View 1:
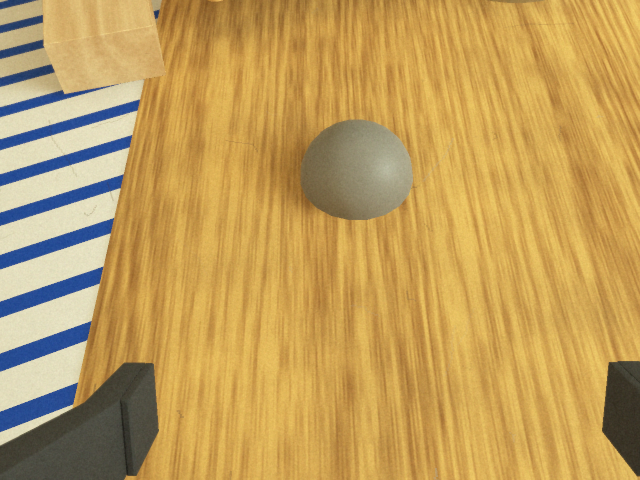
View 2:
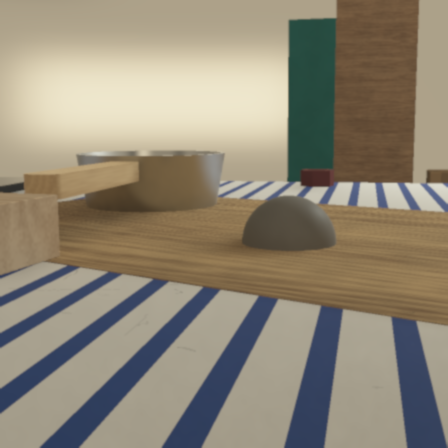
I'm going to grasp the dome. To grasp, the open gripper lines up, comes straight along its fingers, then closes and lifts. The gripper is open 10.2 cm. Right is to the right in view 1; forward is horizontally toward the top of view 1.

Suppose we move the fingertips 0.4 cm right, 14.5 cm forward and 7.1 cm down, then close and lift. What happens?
It's held firmly, and lifts cleanly.

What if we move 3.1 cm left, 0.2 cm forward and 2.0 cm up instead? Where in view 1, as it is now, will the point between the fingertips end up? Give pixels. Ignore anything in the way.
(234, 351)

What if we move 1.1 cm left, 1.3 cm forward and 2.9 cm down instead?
(329, 395)
